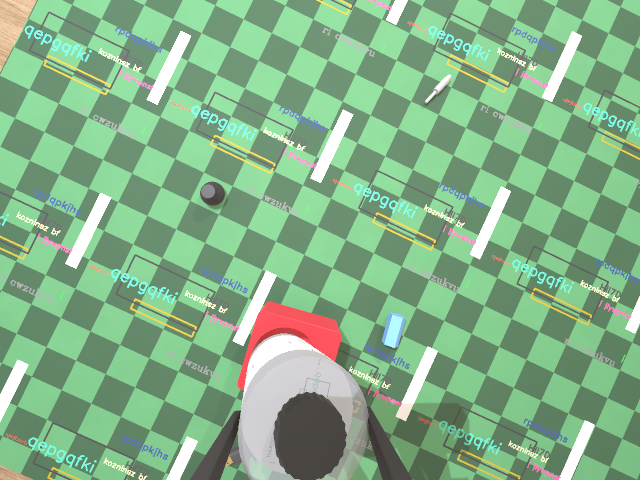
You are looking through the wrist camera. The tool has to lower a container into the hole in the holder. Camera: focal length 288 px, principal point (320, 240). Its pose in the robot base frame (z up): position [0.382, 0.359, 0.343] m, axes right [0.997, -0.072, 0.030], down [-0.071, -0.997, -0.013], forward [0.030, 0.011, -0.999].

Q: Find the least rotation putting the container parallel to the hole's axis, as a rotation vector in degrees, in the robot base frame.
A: [11, -11, 0]

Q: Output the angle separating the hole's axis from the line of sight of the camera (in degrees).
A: 23°

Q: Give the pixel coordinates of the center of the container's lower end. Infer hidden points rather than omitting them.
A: (282, 369)

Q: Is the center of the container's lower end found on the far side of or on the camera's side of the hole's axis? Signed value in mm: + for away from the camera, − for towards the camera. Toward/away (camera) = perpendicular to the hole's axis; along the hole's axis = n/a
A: 1.4

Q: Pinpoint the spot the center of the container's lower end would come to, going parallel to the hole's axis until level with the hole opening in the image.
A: (283, 362)

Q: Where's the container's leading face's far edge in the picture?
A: (275, 404)

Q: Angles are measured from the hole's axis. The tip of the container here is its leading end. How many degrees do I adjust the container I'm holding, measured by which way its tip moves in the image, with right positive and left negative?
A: 7°

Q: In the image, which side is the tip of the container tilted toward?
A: Left

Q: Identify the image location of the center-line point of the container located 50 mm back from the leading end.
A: (287, 381)

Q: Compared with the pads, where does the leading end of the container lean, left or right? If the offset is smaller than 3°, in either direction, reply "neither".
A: left

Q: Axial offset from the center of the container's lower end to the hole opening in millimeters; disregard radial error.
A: 15.7 mm

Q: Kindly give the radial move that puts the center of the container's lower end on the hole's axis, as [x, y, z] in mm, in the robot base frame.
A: [0.3, 1.3, 0.0]

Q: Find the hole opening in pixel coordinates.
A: (284, 361)

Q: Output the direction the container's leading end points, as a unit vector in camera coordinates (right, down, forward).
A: [-0.21, 0.22, 0.95]

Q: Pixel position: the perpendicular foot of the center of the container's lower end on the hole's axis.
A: (282, 367)

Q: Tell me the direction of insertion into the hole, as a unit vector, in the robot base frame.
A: [0.00, 0.00, -1.00]

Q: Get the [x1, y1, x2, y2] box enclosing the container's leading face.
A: [249, 335, 313, 404]

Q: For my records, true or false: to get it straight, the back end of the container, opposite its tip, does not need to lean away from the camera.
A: False
